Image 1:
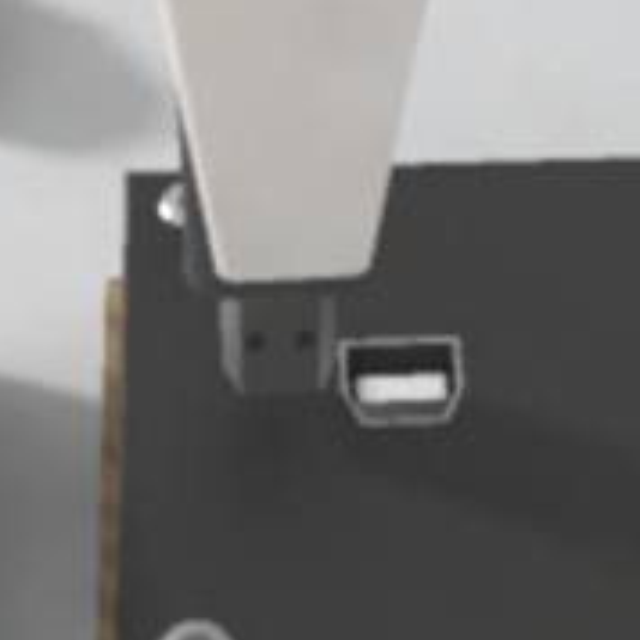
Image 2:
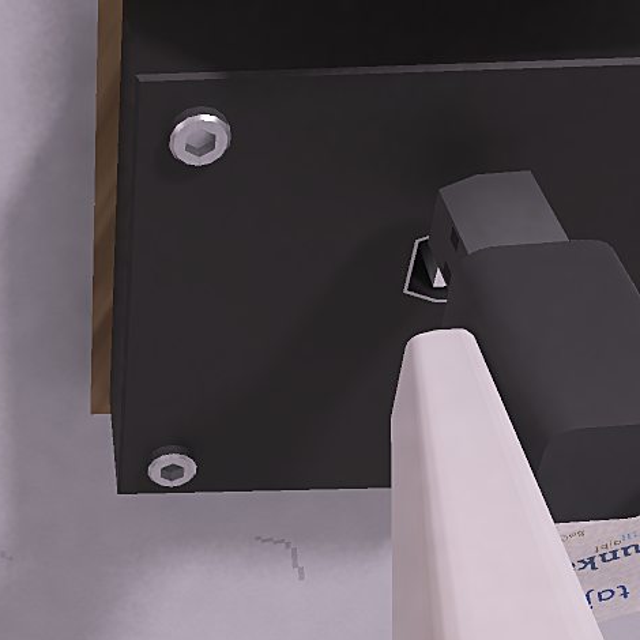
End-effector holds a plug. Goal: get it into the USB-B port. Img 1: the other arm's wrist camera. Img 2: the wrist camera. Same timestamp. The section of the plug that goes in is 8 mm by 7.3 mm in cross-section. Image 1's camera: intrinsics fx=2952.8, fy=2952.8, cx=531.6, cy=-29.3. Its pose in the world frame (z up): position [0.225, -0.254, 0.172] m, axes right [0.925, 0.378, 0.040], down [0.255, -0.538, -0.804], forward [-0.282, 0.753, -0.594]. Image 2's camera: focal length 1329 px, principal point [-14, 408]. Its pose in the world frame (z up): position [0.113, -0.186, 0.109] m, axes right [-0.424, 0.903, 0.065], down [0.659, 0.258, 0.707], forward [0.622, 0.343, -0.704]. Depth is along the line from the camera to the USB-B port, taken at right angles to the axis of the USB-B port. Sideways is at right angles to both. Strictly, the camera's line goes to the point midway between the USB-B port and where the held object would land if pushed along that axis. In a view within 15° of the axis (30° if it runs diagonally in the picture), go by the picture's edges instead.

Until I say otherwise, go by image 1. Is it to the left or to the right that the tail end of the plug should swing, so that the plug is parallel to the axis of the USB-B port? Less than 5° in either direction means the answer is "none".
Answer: none
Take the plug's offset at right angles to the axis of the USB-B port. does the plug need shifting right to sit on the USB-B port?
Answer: yes
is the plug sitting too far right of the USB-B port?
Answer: no
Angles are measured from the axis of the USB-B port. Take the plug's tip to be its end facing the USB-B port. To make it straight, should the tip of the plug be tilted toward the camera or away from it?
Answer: The tip should be tilted 2° away from the camera.
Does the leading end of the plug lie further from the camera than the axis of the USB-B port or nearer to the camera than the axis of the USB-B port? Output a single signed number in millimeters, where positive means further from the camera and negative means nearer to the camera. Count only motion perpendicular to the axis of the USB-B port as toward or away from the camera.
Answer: -1.4
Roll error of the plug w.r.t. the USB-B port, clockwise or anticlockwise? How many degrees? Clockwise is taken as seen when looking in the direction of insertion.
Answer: 2° anticlockwise
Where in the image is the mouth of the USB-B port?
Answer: [401, 380]
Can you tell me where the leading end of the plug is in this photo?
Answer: [278, 359]
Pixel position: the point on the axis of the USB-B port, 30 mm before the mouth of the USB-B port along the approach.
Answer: [409, 83]
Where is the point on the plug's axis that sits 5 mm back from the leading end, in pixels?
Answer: [277, 311]
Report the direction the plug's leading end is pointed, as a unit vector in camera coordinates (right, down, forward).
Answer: [-0.03, 0.78, 0.62]
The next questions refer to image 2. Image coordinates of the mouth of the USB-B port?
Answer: [454, 265]
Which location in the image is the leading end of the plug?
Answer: [475, 211]
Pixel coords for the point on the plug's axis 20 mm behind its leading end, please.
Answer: [554, 372]
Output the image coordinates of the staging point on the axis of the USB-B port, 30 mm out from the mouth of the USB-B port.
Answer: [549, 516]
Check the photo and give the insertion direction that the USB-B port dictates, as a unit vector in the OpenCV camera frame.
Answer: [0.01, -0.71, 0.70]
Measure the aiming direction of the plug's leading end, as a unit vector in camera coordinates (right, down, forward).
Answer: [-0.03, -0.70, 0.71]
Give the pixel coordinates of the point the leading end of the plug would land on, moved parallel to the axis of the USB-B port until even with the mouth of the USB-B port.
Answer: [464, 183]
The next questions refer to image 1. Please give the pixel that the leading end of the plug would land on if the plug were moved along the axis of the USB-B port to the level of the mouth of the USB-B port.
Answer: [279, 395]
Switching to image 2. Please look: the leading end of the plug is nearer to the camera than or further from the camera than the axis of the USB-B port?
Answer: nearer
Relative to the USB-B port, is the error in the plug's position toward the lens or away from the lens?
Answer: Toward the lens
